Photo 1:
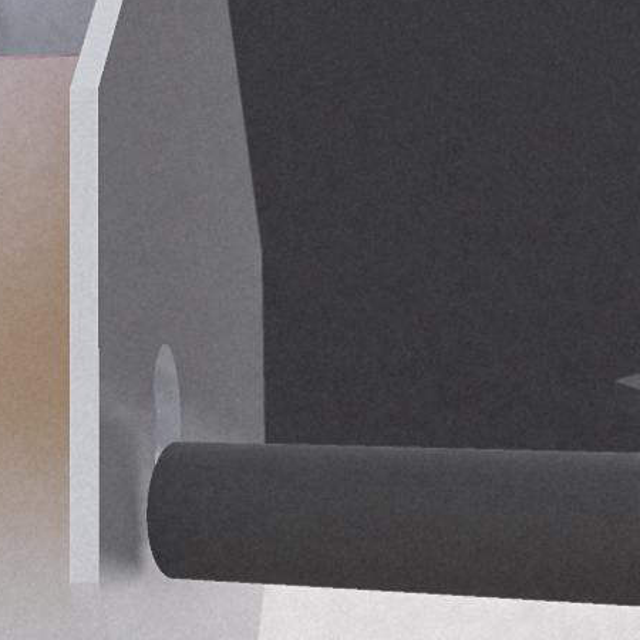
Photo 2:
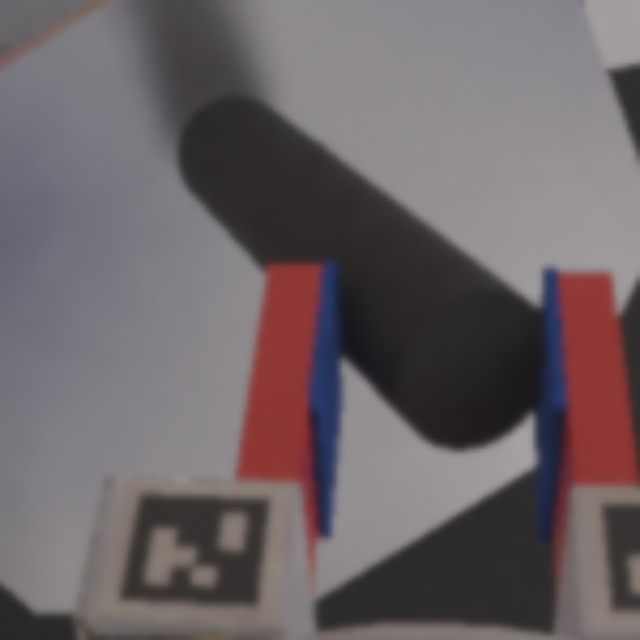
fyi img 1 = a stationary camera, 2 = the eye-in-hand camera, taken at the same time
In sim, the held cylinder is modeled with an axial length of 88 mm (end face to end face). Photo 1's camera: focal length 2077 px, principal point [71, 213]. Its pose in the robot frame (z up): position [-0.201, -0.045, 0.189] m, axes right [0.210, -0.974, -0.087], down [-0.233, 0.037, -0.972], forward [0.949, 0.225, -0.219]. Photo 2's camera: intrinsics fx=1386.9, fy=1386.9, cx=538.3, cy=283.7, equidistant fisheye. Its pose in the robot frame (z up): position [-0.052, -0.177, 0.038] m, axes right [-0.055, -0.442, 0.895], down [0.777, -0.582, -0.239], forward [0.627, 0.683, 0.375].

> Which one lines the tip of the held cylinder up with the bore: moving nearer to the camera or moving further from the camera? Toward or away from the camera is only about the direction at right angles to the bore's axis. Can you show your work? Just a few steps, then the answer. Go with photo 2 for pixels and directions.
Photo 2: leading end at [233, 152], bore at [283, 194]
Photo 1: leading end at [176, 509], bore at [167, 422]
Let g be the gap along the axis, d the offset away from photo 2's camera, and s the offset to the right in photo 2
s ≈ -3.9 mm
In photo 2 it looks -10.0 mm out along the axis: 0.62 g + 0.79 d + 0.01 s = -10.0
In photo 1 it looks 1.1 mm out along the axis: 0.98 g + 0.14 d - 0.11 s = 1.1
Solving: g = 2.8 mm, d = -14.8 mm
So: further
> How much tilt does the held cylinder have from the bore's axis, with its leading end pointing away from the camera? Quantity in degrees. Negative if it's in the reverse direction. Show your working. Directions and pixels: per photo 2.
Leading end at [233, 152]
50 mm back along its center line: [347, 255]
If it were straight, that would be at [336, 341]
The difference has a component of 60.4 px nearer to the camera
At about 5.49 px/mm, that's 60.4 / 5.49 = 11.0 mm
Its rear end leans asin(11.0 / 50) = 13° that way, so its leading end points further from the camera
So: 13
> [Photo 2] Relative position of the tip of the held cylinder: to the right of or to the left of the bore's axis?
left
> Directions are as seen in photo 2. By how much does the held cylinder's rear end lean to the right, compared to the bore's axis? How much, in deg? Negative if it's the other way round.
8
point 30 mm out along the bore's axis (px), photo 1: [372, 419]
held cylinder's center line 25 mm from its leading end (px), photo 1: [342, 517]
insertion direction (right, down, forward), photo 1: [-0.97, 0.04, 0.22]
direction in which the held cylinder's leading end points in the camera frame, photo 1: [-0.88, 0.03, 0.47]
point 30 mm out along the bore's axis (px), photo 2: [343, 298]
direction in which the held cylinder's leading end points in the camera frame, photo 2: [-0.49, -0.35, 0.80]
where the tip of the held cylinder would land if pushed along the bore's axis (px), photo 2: [229, 143]
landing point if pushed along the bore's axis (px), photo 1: [157, 510]
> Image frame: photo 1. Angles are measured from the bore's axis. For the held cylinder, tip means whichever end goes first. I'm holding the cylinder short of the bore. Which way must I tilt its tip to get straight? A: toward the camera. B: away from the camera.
A
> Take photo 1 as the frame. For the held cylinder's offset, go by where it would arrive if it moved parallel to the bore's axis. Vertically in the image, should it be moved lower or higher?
Higher
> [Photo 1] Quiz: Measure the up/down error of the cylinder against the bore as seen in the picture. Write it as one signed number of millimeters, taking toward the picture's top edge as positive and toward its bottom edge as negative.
-12.6 mm
